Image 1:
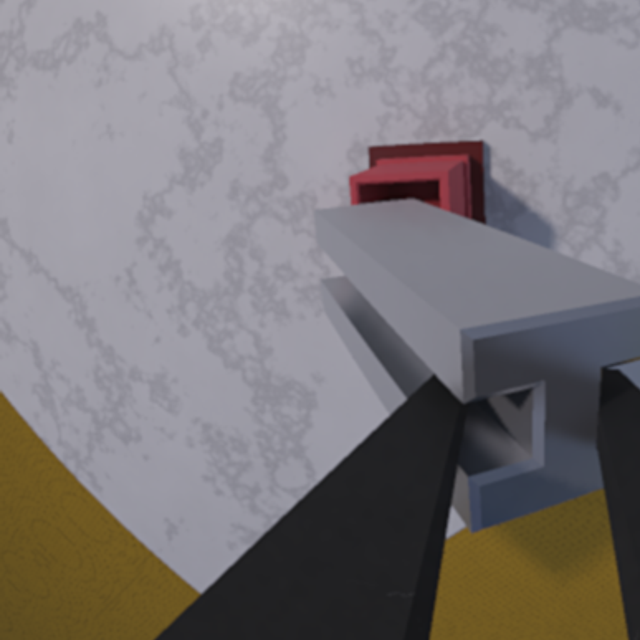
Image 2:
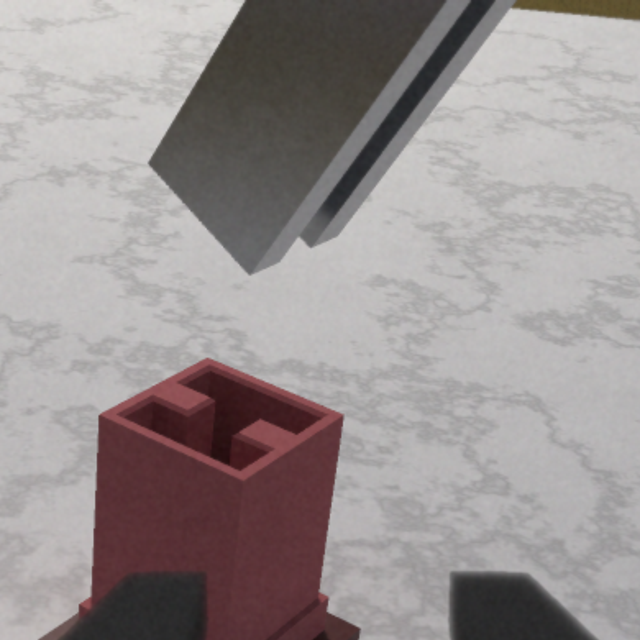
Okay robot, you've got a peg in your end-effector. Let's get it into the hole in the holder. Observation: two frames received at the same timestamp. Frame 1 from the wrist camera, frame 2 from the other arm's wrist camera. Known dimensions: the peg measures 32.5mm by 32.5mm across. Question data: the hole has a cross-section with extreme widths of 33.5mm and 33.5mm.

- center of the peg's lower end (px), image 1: (366, 253)
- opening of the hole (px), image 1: (400, 223)
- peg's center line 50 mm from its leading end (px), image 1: (415, 293)
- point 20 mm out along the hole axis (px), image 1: (389, 233)
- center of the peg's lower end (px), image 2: (243, 204)
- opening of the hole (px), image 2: (224, 414)
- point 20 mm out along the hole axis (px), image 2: (231, 337)
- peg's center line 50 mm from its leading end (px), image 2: (363, 27)
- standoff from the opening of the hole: 52.0 mm
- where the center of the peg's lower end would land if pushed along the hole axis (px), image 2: (223, 414)
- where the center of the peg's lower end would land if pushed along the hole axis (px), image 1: (400, 223)
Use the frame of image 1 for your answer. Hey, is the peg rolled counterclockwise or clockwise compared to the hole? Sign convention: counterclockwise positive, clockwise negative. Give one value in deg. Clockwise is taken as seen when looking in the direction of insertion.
-1.1
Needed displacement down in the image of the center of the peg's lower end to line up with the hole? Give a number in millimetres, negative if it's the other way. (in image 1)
-0.1
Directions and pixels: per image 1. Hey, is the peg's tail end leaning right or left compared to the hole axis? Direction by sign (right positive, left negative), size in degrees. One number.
+29.0
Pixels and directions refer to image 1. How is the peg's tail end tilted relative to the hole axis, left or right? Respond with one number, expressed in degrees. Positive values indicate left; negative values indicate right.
-29.0
